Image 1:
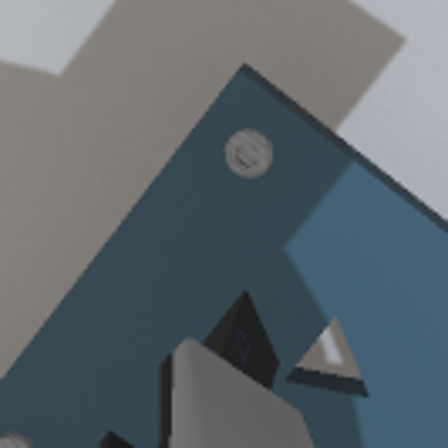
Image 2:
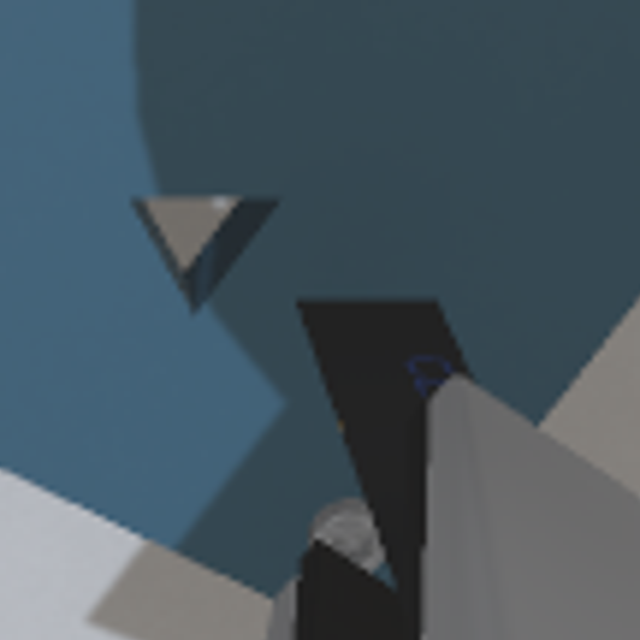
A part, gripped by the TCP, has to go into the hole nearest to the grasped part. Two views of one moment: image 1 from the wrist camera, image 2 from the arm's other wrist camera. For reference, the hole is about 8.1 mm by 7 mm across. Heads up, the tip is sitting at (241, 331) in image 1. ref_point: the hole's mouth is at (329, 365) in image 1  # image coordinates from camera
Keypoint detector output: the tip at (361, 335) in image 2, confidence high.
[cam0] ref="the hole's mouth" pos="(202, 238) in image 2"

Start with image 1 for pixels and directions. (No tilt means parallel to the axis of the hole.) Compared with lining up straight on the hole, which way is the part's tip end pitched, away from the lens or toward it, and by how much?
Toward the lens, 6°

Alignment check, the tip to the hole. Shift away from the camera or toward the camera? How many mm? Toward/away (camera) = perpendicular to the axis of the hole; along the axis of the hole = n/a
away, 1 mm

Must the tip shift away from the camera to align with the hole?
yes

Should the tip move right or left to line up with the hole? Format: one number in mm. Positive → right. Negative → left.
+8
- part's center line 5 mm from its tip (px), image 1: (232, 355)
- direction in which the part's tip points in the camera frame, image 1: [0.22, -0.14, 0.97]
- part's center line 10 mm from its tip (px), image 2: (401, 436)
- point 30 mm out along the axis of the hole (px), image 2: (300, 630)
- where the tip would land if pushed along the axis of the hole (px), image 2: (346, 288)
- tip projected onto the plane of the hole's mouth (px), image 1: (248, 316)
